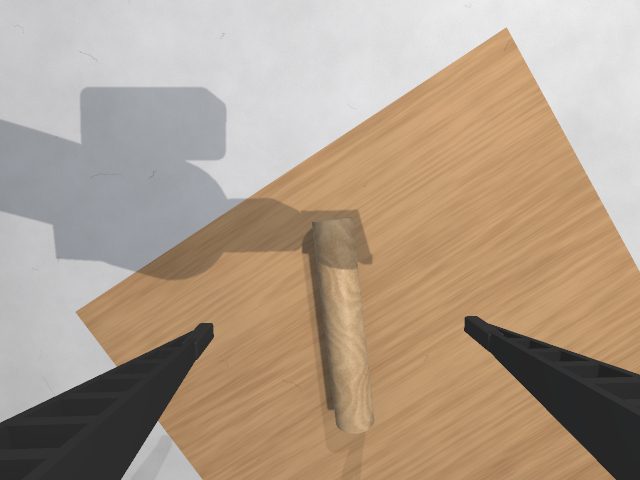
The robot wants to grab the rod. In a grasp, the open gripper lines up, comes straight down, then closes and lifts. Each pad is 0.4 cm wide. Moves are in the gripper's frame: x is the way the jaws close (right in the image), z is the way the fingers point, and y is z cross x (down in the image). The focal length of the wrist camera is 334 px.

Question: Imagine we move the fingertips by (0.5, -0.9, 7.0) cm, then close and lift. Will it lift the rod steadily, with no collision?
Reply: No.

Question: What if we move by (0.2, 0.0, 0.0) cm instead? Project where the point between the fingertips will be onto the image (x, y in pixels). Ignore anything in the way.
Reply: (344, 327)

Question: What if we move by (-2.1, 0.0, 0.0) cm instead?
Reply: (290, 328)

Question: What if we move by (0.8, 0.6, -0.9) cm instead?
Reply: (361, 348)

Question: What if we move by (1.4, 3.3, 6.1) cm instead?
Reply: (355, 342)
